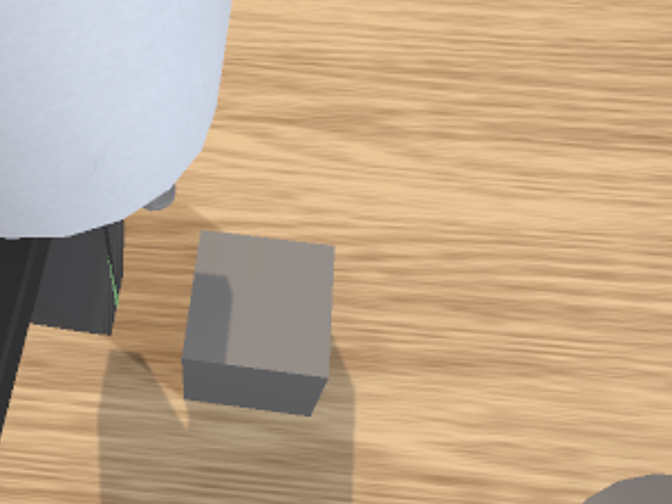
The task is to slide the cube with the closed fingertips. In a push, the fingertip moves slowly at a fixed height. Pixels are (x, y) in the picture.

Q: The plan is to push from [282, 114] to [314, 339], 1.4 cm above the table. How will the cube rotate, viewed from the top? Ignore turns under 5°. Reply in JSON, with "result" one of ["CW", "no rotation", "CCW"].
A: {"result": "CW"}

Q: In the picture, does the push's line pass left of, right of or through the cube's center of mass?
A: Right of it

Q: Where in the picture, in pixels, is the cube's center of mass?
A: [256, 325]

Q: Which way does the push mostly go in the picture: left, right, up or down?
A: down
